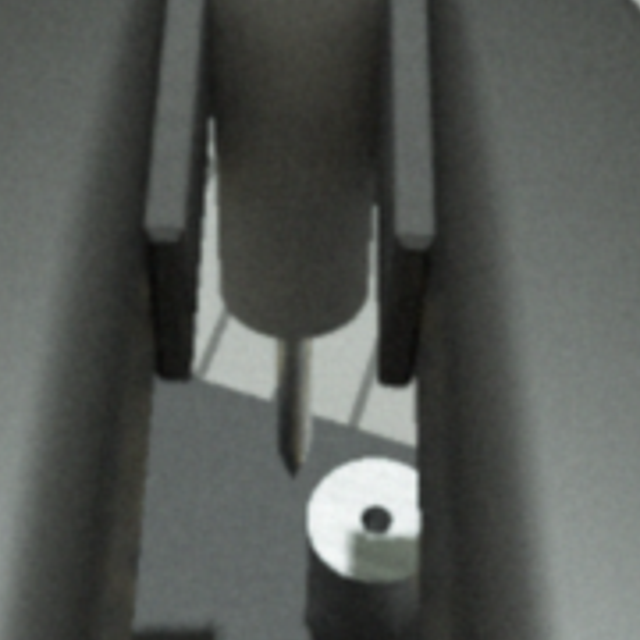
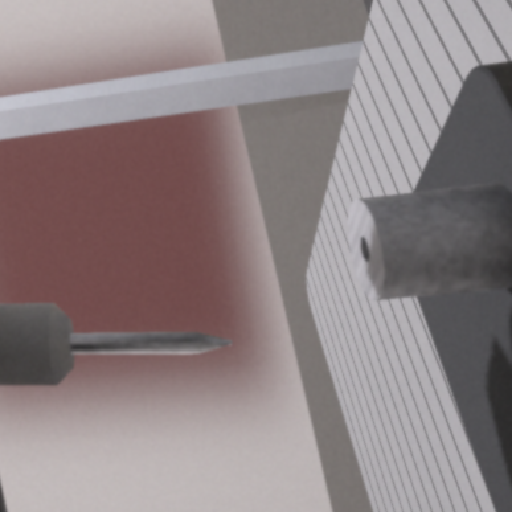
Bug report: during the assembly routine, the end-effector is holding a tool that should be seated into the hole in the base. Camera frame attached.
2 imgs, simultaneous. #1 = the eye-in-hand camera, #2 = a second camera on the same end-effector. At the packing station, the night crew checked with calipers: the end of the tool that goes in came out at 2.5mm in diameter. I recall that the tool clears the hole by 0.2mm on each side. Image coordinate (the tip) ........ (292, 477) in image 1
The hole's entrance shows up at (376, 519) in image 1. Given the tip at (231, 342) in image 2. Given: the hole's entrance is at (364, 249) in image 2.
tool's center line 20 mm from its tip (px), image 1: (294, 287)
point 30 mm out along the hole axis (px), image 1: (398, 298)
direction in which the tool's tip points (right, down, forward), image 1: [-0.03, 0.78, 0.63]
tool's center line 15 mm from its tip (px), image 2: (99, 343)
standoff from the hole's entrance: 15.3 mm
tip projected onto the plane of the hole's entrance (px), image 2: (377, 329)
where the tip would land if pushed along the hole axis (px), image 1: (290, 579)
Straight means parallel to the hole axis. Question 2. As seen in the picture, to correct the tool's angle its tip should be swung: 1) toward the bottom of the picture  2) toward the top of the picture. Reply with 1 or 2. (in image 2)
2
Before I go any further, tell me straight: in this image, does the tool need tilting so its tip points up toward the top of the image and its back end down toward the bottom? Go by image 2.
Yes
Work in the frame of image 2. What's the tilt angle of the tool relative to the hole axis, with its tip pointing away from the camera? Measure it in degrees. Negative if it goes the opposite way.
-5
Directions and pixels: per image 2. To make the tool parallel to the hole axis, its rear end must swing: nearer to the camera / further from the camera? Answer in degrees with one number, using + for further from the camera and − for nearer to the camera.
-5
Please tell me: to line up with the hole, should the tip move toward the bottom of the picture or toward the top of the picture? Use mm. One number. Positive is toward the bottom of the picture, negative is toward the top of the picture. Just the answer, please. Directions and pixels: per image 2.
-8.9
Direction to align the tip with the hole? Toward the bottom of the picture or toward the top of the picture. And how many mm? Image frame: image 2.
8.9 mm up
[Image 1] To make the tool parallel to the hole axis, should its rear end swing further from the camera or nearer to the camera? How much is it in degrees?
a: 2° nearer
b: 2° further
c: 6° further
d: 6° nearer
d
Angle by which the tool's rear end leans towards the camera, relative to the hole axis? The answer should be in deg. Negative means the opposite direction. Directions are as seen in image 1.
-6
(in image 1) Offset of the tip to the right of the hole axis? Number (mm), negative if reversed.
-6.8
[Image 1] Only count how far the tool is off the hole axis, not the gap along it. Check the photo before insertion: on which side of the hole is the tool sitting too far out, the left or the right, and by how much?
The left, 6.8 mm
